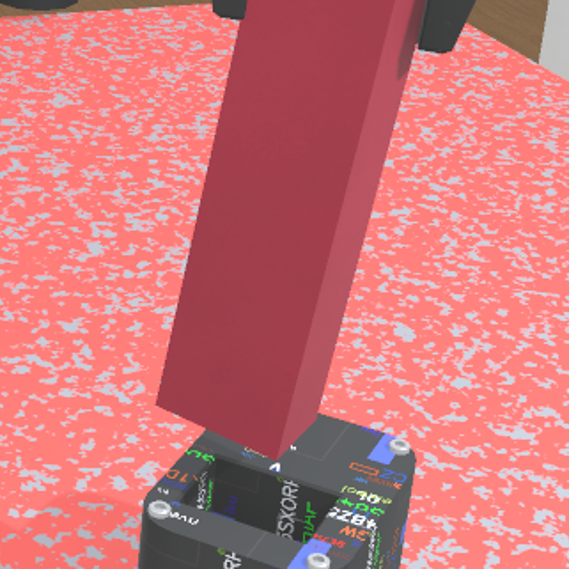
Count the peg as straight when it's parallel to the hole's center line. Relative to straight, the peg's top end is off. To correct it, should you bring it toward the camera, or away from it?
away
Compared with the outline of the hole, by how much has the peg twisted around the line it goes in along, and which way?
Clockwise, 3°.
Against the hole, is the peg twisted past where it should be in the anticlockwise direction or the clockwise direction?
clockwise
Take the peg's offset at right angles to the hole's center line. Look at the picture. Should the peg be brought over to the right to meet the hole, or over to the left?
right
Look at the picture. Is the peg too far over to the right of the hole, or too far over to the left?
left
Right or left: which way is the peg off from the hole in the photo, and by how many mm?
Left, 7.3 mm
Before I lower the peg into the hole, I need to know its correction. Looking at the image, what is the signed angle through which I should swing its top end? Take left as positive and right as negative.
6°
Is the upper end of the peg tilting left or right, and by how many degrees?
Right, 6 degrees
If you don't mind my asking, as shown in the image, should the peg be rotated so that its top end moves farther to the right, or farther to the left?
Its top end should move 6° farther to the left.
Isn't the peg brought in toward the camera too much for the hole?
No
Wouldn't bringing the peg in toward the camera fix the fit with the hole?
Yes
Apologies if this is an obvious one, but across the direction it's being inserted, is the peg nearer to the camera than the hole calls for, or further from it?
further
